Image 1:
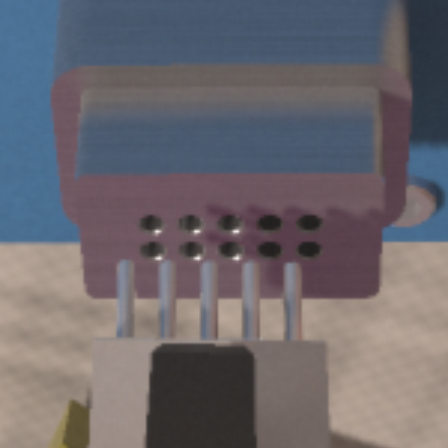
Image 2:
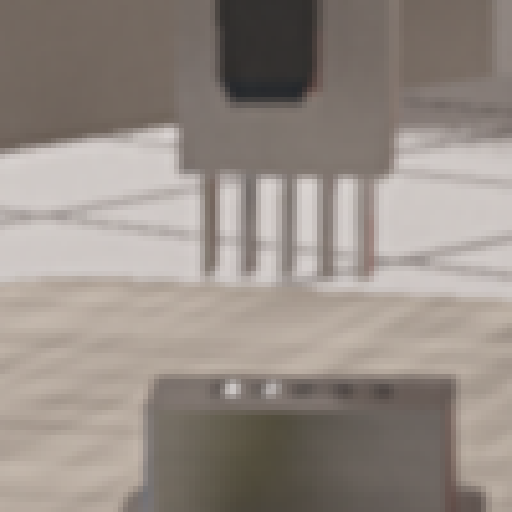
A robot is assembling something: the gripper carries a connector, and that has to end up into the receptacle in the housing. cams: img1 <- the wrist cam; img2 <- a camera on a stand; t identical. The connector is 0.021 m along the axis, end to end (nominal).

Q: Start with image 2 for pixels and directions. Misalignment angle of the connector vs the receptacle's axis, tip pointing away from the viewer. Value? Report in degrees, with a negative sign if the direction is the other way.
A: 2
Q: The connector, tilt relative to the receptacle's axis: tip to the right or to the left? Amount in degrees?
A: Left, 1 degree
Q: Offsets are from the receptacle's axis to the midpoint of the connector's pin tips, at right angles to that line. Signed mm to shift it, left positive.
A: -0.9 mm
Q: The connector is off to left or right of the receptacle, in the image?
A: Left
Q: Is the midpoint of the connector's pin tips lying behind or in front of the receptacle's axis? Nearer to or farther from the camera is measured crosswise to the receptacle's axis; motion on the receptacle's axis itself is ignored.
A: Behind
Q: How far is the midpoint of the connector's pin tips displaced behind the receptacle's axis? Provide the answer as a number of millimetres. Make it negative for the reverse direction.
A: 3.8
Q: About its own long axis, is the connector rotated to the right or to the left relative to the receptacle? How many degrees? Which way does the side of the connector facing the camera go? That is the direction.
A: Left, 3 degrees
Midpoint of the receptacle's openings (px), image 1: (230, 238)
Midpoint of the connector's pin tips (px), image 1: (209, 279)
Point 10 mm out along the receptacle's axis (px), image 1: (228, 357)
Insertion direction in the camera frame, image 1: [0.03, -0.76, 0.65]
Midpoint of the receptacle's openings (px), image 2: (302, 390)
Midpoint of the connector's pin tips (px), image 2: (287, 274)
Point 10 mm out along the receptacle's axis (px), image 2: (301, 236)
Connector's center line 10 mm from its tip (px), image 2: (288, 122)
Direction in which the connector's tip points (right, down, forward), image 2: [-0.02, 0.98, 0.19]
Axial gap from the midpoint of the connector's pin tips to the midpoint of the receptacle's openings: 6.9 mm
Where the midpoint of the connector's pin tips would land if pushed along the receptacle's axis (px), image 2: (288, 379)
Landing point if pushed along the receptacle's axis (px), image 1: (211, 198)
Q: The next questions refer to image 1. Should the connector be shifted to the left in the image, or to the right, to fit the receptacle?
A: It should be shifted to the right.
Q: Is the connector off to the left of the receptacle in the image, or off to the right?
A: It's off to the left.
